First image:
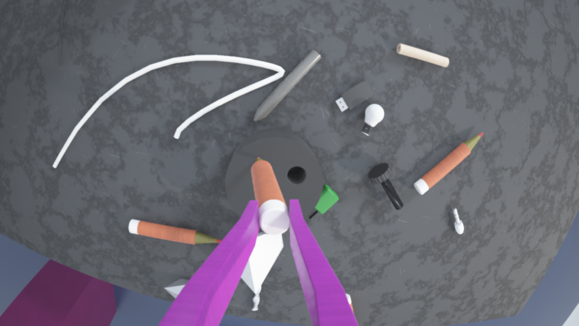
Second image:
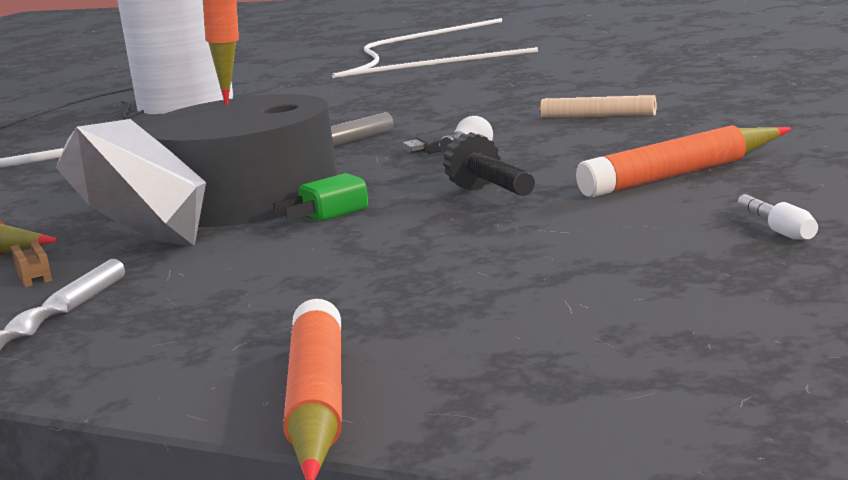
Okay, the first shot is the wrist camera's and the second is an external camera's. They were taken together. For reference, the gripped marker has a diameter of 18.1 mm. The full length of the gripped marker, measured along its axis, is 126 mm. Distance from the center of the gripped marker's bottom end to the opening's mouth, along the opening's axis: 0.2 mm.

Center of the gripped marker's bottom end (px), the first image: [258, 158]
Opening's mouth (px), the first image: [296, 175]
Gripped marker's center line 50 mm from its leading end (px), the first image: [263, 176]
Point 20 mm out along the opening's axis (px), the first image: [298, 182]
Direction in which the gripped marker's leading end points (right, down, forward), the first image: [-0.18, -0.30, 0.94]
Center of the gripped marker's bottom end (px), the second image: [226, 104]
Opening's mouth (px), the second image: [280, 108]
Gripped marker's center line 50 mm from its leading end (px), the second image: [220, 14]
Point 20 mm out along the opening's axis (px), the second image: [274, 71]
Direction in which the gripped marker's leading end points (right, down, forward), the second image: [0.01, 0.94, 0.33]
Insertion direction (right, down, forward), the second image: [0.11, 0.95, 0.31]
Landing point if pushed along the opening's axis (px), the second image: [226, 104]
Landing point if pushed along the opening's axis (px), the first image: [258, 158]
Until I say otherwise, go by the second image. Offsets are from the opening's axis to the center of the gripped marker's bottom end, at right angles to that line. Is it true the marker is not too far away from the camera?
No
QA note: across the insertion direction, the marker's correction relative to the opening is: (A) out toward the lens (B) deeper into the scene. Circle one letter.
A
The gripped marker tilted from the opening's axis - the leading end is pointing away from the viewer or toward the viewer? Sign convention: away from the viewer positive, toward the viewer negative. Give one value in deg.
2
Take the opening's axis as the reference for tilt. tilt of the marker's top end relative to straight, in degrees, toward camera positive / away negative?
+2°
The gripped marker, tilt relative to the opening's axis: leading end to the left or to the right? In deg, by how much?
Left, 5°
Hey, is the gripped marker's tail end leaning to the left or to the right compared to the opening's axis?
Right
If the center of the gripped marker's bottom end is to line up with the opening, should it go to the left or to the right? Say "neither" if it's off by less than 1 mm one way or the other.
Right
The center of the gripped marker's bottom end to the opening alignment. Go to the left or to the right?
Right
